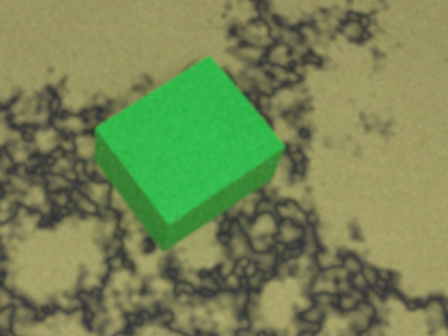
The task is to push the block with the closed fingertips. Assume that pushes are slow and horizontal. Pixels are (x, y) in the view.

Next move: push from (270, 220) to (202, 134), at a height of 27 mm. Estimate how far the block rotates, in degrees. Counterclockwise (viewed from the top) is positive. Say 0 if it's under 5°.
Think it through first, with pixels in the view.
In the view, it goes mostly up.
The center of mass is at (186, 153).
The push's line passes right of the center of mass.
Pushing up, right of the center of mass, turns it counterclockwise.
Answer: 26
